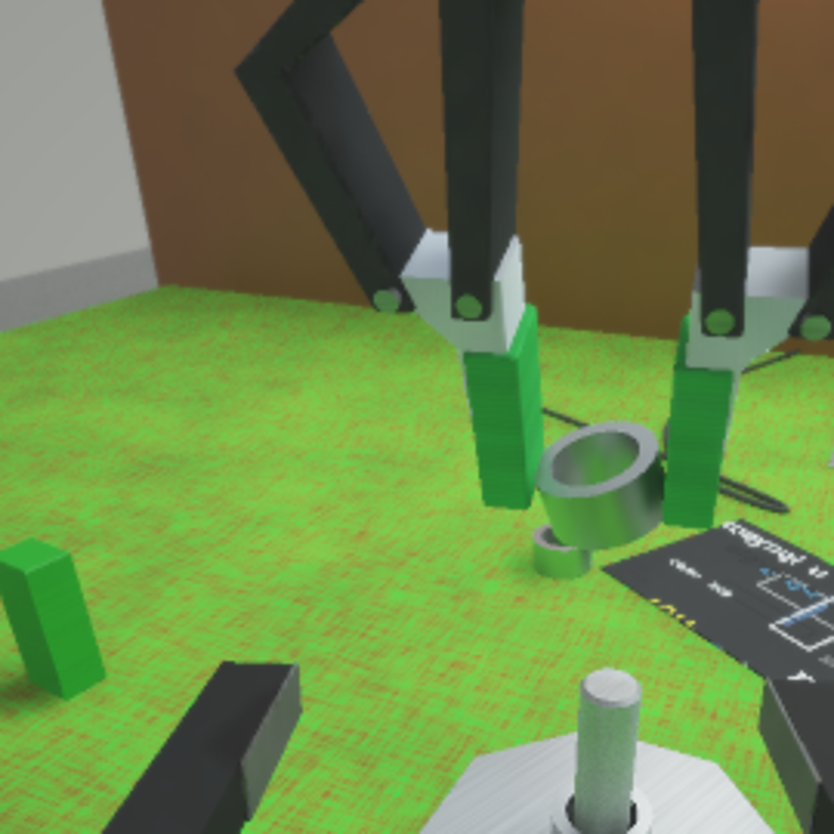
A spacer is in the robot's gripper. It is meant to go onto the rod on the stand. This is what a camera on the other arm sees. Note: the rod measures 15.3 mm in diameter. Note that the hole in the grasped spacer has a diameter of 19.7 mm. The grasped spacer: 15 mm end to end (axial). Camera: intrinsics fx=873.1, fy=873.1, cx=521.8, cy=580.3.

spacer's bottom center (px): [610, 511]
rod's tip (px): [610, 684]
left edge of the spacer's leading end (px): [552, 521]
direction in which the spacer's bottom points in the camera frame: [0.30, 0.73, 0.62]
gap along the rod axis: 45 mm
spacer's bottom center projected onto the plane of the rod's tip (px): [600, 673]
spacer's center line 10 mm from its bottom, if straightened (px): [613, 469]
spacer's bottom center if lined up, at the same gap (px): [622, 520]
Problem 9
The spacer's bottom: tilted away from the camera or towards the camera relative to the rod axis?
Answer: away
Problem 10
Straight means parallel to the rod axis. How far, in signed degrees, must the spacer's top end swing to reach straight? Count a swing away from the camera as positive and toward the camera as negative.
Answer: +12°
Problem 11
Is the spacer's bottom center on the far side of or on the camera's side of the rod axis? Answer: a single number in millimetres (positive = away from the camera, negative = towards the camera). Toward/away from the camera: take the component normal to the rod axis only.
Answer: 4
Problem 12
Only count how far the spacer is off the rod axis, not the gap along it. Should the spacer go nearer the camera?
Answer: Yes
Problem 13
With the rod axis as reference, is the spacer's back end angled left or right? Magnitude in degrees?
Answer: 16° left
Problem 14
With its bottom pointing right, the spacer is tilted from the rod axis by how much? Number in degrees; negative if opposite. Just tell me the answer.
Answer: 16
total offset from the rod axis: 5 mm
